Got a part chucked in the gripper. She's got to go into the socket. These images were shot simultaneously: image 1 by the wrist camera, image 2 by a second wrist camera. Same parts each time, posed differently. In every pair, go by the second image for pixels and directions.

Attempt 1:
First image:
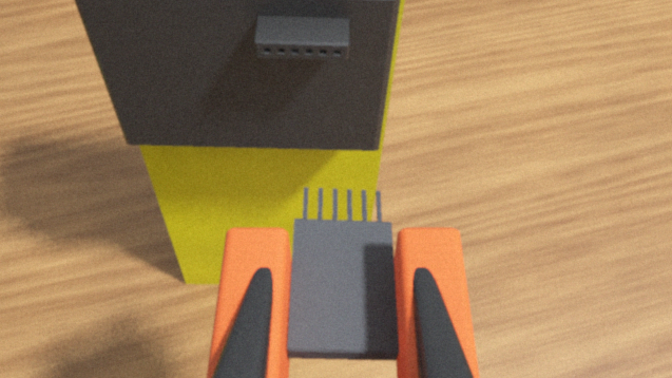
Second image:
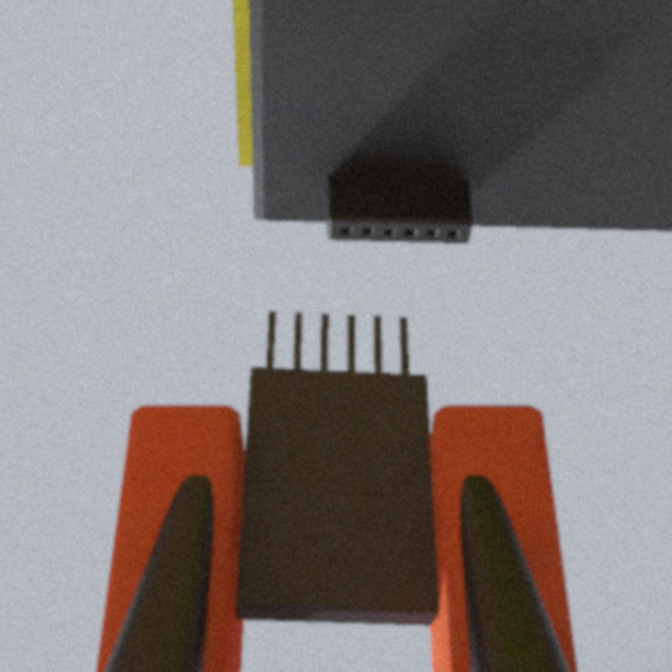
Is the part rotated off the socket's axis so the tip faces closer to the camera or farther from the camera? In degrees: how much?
0.7° closer

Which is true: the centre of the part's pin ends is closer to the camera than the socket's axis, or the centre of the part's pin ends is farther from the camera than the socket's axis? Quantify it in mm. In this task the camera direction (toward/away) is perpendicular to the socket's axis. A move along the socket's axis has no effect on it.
13.9 mm closer

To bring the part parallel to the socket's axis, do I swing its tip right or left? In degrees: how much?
0.3° left
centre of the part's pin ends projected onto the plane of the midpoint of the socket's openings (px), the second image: [337, 156]
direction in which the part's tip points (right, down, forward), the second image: [0.00, -0.76, 0.65]

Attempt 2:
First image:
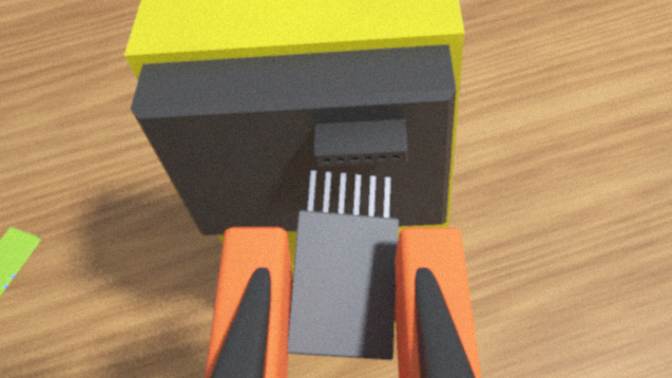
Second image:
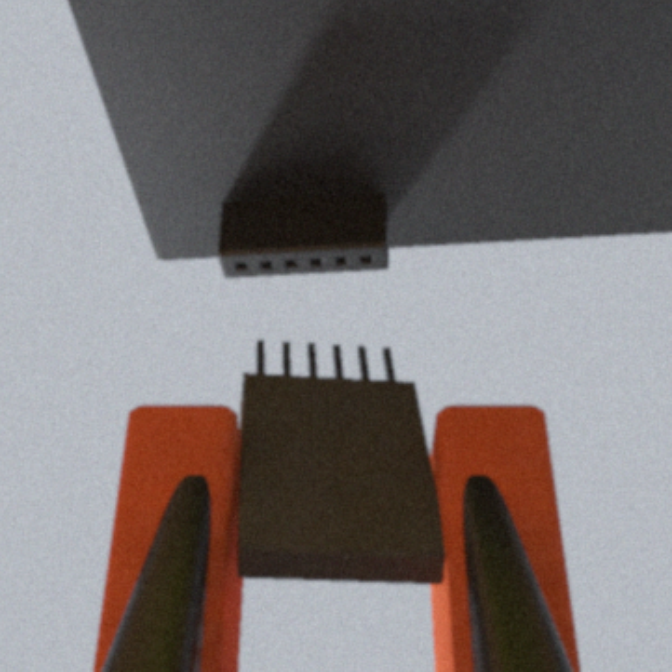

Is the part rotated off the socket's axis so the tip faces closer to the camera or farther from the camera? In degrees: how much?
20.4° farther

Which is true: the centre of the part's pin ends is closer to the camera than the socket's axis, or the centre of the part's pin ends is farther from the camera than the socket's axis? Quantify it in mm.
5.0 mm farther

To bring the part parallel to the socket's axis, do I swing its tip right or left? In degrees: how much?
3.3° right
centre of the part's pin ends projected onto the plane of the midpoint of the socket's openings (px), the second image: [324, 292]
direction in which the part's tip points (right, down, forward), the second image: [-0.06, -0.46, 0.89]

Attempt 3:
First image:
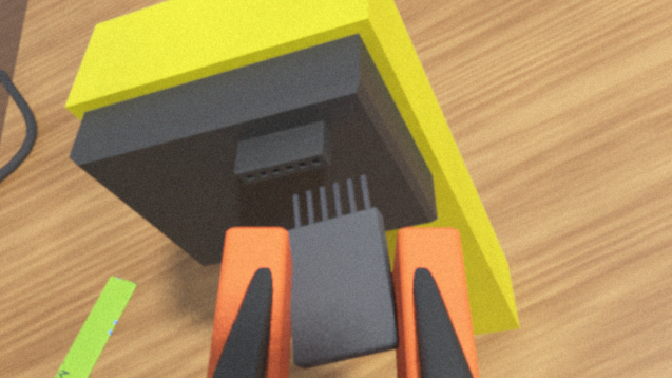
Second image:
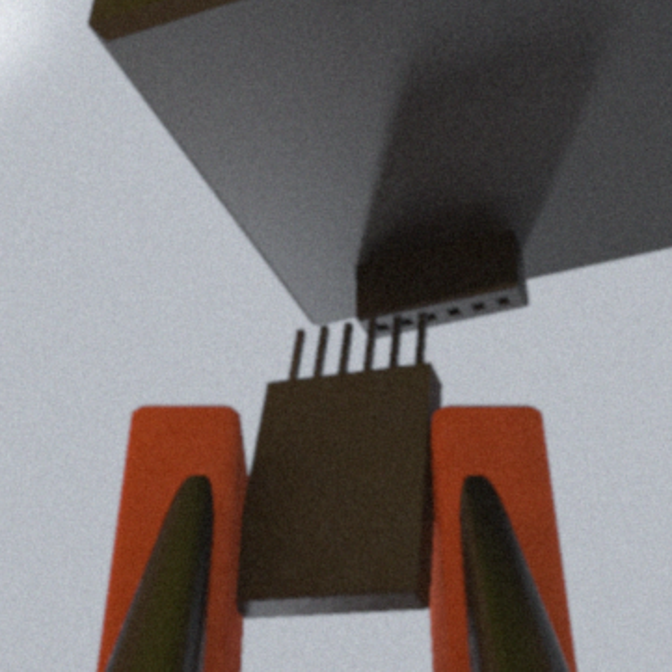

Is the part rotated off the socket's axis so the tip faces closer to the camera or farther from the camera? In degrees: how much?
5.2° farther

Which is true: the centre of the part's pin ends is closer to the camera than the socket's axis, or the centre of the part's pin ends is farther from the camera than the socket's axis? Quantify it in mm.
2.4 mm closer

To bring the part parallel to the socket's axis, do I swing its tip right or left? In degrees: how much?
6.3° left
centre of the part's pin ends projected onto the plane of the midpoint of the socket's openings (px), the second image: [360, 304]
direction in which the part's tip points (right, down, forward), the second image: [0.12, -0.69, 0.71]
